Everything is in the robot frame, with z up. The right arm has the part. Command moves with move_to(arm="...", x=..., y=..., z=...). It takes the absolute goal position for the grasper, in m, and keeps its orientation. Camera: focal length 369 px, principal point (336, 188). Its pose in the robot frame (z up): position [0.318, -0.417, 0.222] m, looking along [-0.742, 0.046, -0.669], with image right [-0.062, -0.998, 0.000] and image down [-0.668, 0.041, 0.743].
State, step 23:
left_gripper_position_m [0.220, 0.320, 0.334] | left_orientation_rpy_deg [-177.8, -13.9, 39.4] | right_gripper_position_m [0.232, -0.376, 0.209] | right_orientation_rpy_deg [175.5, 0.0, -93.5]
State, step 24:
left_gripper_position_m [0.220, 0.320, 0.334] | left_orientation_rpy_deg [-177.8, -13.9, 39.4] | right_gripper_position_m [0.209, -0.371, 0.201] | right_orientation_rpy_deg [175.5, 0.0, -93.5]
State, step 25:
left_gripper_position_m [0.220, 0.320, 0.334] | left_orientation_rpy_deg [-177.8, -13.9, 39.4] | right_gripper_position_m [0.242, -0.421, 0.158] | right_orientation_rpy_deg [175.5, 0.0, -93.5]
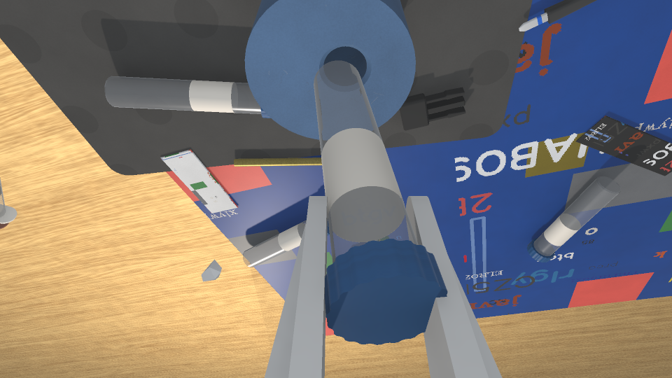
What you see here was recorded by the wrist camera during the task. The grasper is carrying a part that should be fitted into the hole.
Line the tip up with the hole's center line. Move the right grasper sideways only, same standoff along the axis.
move_to(arm="right", x=0.235, y=-0.424, z=0.158)

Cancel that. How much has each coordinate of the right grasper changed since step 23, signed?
[0.010, -0.045, -0.051]
